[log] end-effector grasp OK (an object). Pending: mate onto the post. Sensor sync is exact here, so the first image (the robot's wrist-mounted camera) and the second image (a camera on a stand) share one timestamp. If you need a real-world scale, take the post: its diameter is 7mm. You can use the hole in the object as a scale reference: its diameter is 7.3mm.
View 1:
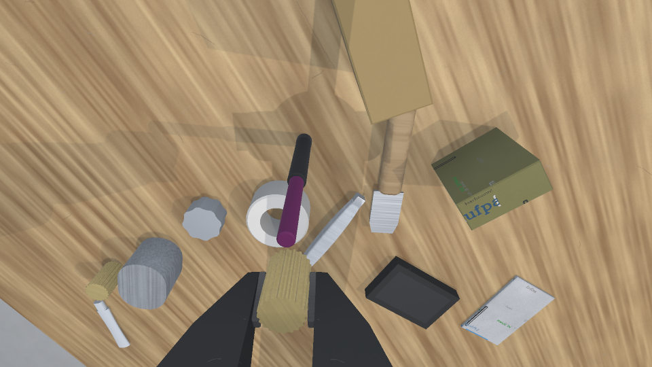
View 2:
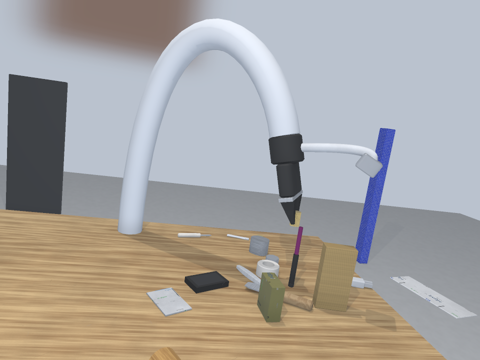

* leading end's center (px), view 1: (290, 265)
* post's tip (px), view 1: (285, 240)
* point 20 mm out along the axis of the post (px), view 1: (279, 278)
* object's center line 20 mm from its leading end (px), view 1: (283, 306)
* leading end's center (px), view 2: (294, 225)
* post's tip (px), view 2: (301, 227)
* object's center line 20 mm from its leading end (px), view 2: (296, 213)
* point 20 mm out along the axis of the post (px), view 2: (303, 215)
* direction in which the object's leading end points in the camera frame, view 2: [-0.13, 0.98, 0.15]
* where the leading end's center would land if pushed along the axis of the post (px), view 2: (294, 225)
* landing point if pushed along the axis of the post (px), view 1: (290, 265)

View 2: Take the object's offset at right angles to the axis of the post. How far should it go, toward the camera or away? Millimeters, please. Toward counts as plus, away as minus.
+0.6 mm

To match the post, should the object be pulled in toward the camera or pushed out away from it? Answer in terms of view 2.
Pulled in
